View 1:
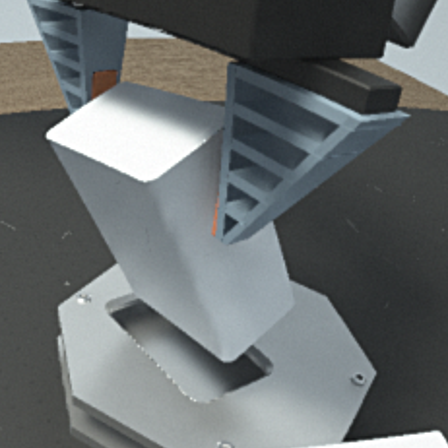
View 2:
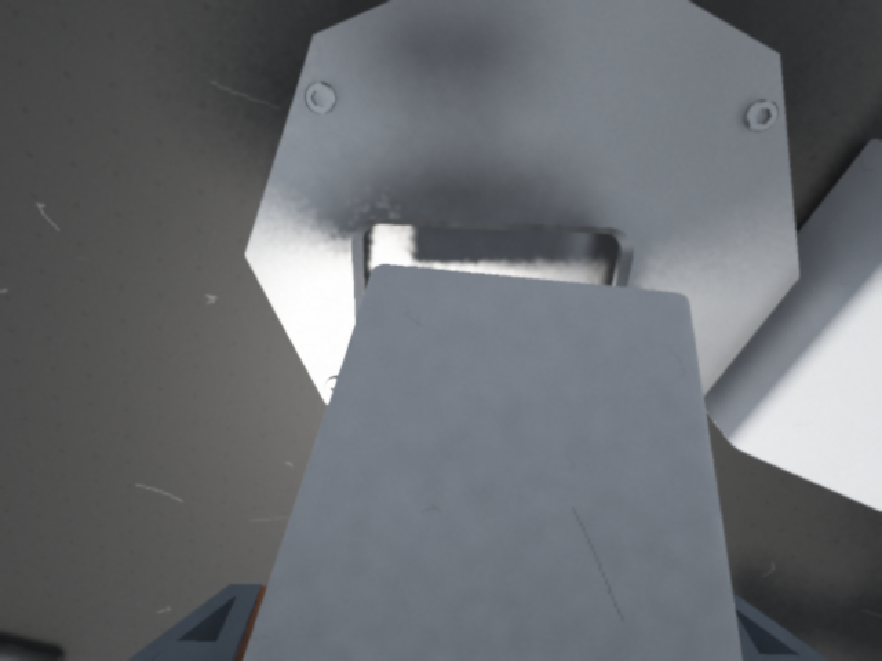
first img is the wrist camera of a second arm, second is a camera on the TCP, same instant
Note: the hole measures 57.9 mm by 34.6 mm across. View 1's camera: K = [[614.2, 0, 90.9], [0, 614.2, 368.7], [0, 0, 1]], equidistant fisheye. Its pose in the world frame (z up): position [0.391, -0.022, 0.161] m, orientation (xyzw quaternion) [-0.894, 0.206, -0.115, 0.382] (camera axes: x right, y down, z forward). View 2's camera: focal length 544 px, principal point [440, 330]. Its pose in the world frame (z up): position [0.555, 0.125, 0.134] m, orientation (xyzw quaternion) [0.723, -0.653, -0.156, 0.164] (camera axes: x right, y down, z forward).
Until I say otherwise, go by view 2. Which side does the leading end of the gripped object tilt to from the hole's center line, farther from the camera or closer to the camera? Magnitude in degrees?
24 degrees closer
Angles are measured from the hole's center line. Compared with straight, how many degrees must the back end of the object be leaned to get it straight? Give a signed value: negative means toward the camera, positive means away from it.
-24°
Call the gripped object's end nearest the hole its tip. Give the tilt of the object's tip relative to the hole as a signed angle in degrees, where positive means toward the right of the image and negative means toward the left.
+14°
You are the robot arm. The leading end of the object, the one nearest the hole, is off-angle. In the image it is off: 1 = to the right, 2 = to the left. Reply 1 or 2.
1
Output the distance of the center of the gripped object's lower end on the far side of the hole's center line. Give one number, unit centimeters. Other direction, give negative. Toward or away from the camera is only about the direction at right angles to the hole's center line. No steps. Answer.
-0.2
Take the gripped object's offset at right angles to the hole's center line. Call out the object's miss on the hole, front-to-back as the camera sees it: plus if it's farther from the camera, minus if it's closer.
-2 mm
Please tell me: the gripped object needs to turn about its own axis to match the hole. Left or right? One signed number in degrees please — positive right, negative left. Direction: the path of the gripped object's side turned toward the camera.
1
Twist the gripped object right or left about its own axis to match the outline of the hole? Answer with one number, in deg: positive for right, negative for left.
1
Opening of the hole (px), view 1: [187, 335]
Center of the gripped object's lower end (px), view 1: [209, 296]
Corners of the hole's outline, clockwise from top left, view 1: [105, 305], [177, 282], [273, 368], [198, 401]
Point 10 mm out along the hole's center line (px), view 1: [191, 313]
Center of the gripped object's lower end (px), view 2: [518, 332]
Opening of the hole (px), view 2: [488, 305]
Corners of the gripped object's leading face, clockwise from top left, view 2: [369, 260], [695, 293], [642, 393], [387, 362]
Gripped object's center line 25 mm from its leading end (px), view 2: [507, 450]
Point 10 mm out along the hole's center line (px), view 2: [491, 324]
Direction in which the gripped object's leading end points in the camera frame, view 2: [0.16, -0.79, 0.60]
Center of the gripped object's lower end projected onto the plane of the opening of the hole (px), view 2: [508, 294]
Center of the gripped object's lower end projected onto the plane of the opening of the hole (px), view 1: [200, 340]
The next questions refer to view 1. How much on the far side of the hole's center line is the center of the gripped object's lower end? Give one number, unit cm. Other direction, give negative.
-0.1
